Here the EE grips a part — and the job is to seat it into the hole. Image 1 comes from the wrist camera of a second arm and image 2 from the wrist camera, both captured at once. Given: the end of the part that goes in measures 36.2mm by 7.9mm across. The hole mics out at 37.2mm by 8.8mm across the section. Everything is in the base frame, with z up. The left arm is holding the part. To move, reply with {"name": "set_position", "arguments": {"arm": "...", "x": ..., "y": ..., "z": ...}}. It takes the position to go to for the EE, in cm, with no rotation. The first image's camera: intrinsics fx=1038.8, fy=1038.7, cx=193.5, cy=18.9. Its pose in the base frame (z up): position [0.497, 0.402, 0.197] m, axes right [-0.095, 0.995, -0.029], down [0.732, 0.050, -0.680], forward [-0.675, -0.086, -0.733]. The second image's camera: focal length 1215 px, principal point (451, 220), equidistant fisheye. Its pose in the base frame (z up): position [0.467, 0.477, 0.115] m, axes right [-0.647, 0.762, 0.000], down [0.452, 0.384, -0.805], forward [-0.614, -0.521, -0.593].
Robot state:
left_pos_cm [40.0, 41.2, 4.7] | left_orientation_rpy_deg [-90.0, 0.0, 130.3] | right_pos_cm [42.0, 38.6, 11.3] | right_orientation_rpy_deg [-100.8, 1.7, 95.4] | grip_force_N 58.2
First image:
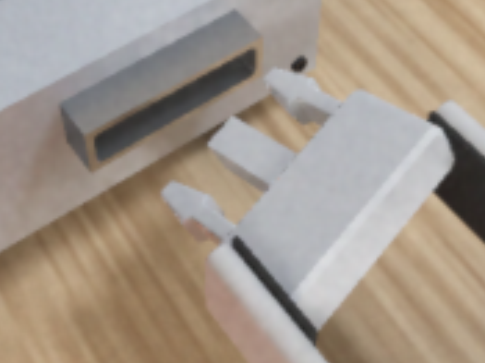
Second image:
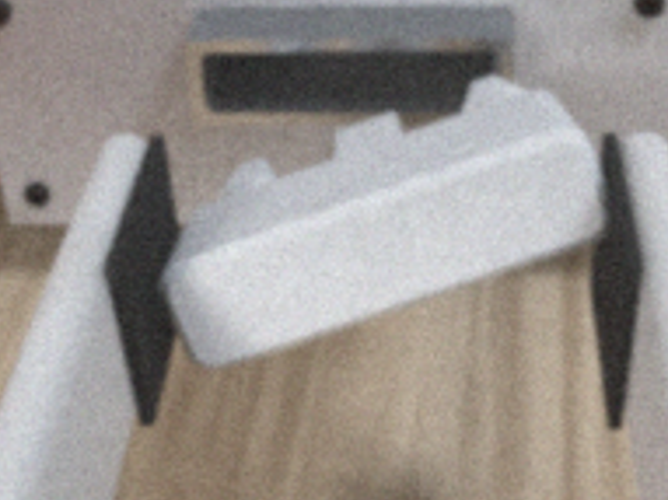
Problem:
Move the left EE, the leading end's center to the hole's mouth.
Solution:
{"name": "set_position", "arguments": {"arm": "left", "x": 39.4, "y": 40.2, "z": 5.0}}
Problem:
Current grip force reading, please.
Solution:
58.2 N
